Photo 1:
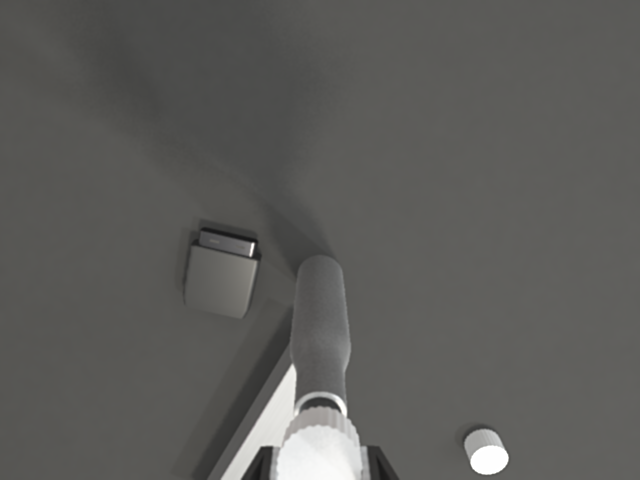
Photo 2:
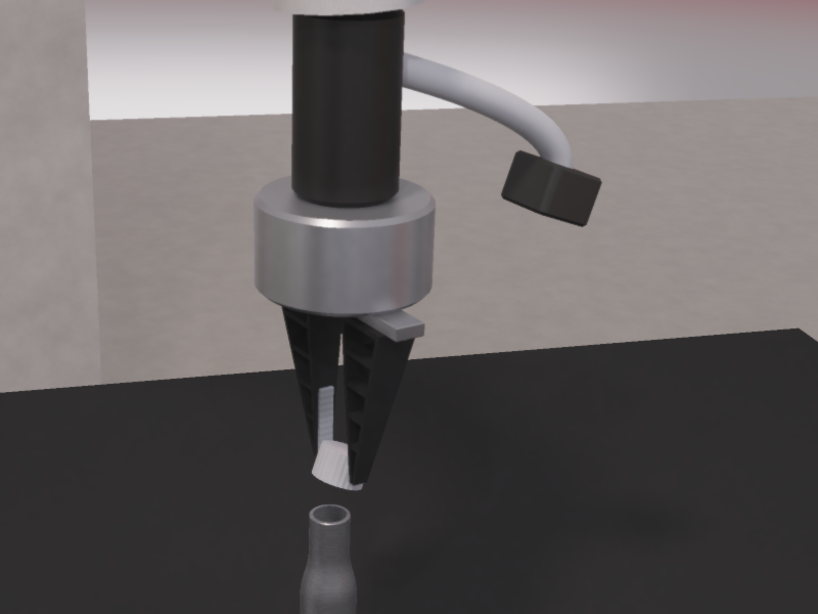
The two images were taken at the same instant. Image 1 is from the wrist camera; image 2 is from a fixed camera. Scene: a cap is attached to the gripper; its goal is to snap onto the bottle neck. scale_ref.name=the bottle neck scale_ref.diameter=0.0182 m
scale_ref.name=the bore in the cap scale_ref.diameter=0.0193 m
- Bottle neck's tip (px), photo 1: [320, 414]
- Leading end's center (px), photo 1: [320, 444]
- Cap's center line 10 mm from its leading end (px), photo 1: [319, 460]
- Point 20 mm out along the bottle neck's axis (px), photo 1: [320, 463]
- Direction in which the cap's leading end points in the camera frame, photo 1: [0.03, 0.01, 1.00]
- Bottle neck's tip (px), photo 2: [329, 513]
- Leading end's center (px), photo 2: [336, 480]
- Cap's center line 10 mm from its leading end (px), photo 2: [343, 458]
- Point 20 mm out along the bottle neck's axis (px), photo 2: [330, 473]
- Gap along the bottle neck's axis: 16 mm
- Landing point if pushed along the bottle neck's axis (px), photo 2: [336, 512]
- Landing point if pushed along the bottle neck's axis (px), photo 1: [320, 407]
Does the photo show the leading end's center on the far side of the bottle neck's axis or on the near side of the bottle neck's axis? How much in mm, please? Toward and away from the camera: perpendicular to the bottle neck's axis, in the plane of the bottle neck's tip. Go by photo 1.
3 mm to the near side
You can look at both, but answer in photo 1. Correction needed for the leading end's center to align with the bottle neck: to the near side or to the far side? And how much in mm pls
3 mm to the far side
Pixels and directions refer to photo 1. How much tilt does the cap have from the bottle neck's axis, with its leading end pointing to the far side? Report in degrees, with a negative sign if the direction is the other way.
+22
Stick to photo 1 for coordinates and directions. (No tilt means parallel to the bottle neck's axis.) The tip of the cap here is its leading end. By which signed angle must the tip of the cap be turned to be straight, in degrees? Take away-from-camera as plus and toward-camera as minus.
-22°
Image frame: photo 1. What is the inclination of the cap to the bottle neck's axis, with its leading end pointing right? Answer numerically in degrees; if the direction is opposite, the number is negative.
+2
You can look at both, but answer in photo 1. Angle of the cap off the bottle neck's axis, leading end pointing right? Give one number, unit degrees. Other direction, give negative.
+2
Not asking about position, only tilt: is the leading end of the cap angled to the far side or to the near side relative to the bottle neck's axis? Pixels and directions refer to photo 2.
Near side
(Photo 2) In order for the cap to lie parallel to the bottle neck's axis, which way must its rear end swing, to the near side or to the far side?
Near side
